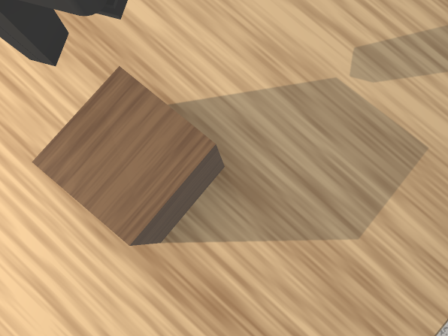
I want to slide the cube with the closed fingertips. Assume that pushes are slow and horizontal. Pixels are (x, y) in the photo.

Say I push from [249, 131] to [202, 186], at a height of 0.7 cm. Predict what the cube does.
It slides, and turns clockwise by about 25° (seen from above).
